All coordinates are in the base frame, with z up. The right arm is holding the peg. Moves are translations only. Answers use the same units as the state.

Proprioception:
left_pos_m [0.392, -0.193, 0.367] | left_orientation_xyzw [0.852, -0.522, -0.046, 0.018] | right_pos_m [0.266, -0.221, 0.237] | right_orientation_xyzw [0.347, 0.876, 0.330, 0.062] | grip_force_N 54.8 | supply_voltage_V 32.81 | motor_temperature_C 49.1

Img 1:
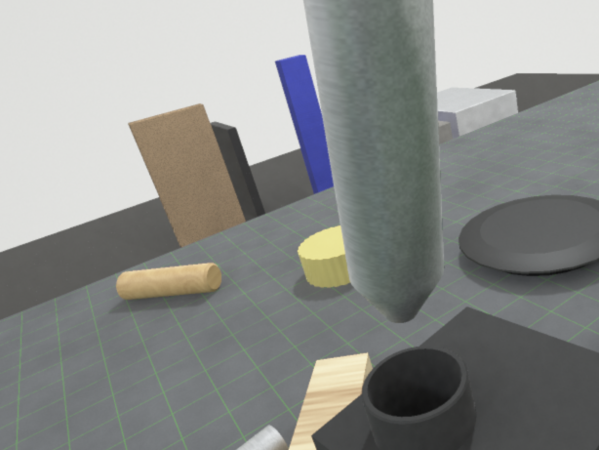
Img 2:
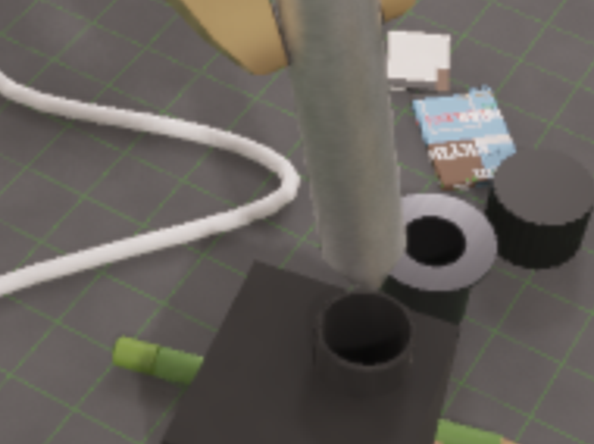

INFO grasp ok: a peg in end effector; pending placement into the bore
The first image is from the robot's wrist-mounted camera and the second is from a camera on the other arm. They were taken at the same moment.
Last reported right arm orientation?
[0.347, 0.876, 0.330, 0.062]
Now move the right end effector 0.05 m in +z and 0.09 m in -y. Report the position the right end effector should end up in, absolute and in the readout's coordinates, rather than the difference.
[0.266, -0.311, 0.287]
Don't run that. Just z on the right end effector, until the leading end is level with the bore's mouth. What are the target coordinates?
[0.266, -0.221, 0.219]
